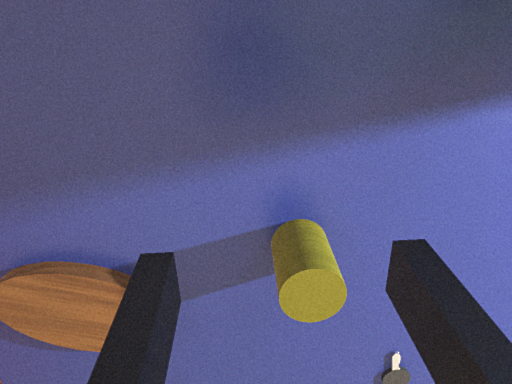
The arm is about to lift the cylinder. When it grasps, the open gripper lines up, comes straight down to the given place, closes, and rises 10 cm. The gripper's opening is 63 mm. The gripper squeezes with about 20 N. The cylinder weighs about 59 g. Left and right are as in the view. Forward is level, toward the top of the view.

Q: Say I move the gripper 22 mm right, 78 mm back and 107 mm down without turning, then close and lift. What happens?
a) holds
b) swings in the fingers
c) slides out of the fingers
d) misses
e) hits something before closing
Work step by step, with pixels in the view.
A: Open fingertips: (246, 267) and (342, 262)
Their height above the table: 21 mm
Way in: clear.
The fingers overlap it by 34 mm from their tips.
Width at the pads: 38 mm
Once gripped, the pads press on it head-on.
Weight: about 59 g
Center of mass: (305, 267), 3 mm horizontally from the middle of where it's gripped
The pads can hold that.
Answer: a

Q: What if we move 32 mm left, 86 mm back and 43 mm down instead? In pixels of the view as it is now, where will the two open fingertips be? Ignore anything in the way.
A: (141, 362) and (267, 354)

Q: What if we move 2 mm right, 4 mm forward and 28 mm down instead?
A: (192, 218) and (366, 210)

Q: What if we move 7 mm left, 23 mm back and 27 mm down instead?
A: (174, 280) and (335, 272)

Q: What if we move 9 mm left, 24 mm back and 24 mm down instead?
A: (169, 287) and (332, 279)
